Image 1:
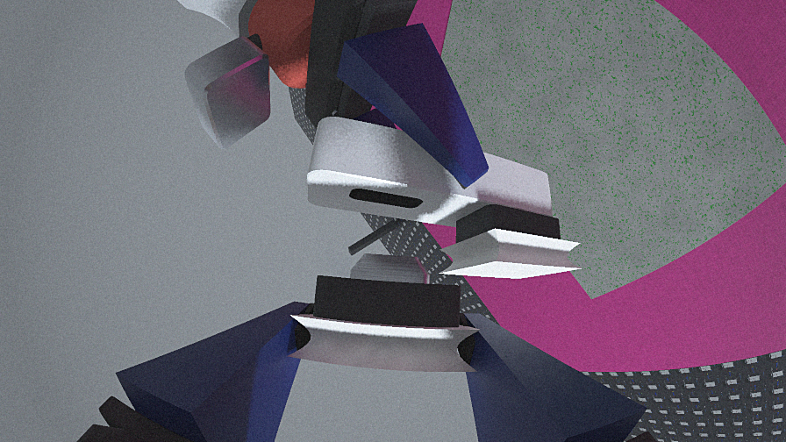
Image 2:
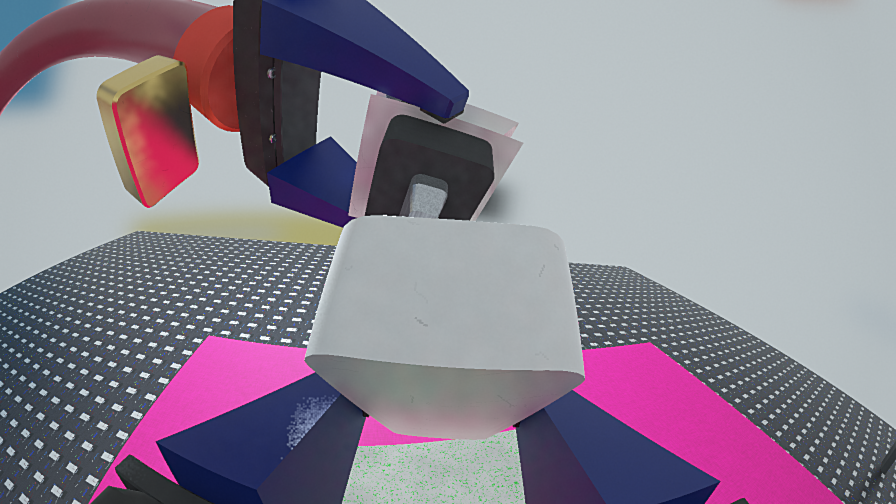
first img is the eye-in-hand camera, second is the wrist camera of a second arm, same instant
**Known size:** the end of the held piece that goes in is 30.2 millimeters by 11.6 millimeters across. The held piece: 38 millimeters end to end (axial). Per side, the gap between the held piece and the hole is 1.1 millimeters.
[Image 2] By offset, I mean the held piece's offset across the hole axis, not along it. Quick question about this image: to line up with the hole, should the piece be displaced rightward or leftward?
It should be displaced rightward.
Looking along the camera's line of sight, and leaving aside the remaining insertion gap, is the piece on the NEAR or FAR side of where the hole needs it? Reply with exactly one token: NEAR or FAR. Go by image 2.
FAR
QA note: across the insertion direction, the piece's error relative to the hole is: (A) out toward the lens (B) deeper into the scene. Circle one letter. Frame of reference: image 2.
B
